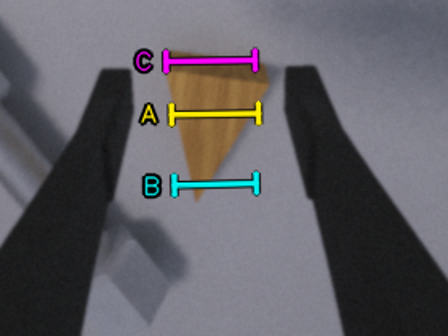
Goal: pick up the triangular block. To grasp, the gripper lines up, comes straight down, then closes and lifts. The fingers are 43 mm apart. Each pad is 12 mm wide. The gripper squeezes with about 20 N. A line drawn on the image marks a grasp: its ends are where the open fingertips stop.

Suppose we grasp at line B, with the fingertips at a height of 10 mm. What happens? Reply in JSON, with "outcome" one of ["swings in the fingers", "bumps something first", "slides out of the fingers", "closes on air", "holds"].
{"outcome": "holds"}
